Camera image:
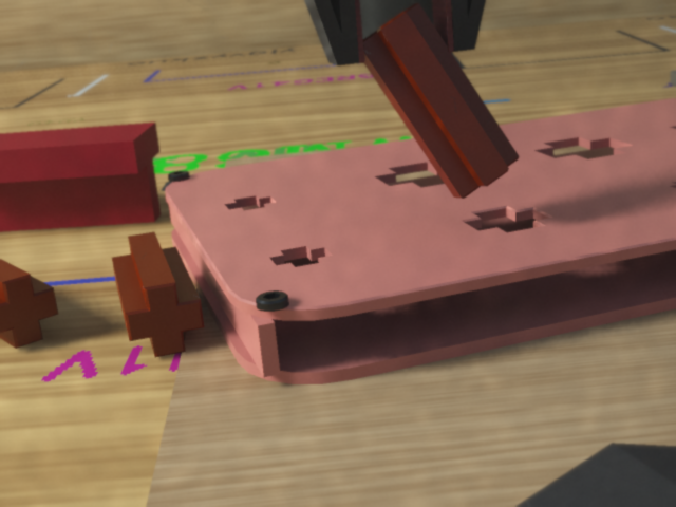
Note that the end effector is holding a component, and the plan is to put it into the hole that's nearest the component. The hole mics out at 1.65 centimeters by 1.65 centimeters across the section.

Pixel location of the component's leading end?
(487, 179)

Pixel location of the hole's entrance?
(506, 218)

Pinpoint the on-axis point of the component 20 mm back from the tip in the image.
(433, 97)

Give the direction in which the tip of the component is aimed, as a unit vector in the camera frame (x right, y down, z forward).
[0.57, 0.81, 0.15]

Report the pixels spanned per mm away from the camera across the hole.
1.4

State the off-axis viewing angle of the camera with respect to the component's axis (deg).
80

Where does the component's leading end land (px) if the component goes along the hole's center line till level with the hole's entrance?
(489, 225)

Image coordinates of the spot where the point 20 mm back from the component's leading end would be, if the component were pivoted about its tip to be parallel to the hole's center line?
(483, 81)

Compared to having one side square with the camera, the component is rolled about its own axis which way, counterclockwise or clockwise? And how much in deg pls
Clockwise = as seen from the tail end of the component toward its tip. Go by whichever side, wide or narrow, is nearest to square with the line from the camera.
14 degrees counterclockwise

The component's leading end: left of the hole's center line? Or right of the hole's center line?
Left

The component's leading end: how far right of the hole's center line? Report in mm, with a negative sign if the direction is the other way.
-3.7

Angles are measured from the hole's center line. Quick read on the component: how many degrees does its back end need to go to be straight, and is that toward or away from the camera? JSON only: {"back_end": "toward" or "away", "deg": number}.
{"back_end": "toward", "deg": 3}

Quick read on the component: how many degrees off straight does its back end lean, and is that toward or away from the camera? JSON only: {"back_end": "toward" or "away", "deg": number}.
{"back_end": "away", "deg": 3}

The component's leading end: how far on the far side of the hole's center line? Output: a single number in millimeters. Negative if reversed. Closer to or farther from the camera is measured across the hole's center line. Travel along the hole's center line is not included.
-4.0

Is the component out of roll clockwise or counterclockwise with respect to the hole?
Clockwise

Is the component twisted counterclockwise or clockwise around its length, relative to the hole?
Clockwise

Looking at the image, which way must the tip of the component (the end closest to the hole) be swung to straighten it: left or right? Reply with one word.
left
